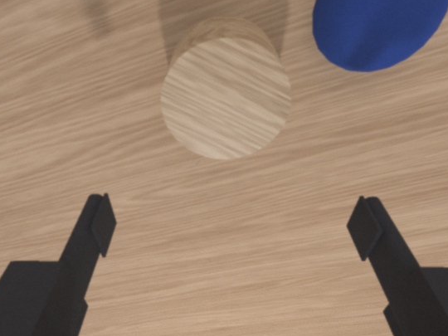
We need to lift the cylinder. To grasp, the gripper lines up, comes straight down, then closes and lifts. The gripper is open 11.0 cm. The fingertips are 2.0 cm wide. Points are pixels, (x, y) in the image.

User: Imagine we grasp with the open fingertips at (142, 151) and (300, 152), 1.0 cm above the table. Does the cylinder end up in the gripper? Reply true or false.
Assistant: false
